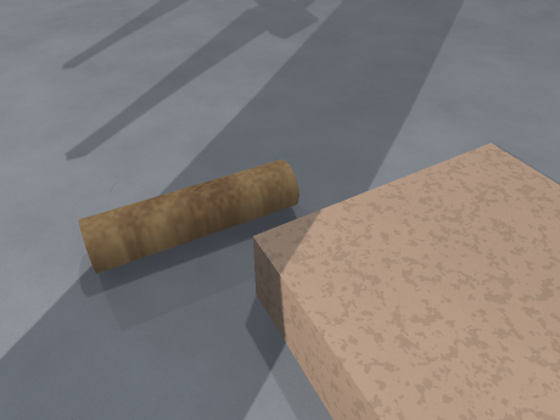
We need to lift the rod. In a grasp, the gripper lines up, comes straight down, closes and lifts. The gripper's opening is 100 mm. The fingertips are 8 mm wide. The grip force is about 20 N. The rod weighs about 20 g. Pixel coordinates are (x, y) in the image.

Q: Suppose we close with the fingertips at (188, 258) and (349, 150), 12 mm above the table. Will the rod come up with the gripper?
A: No.
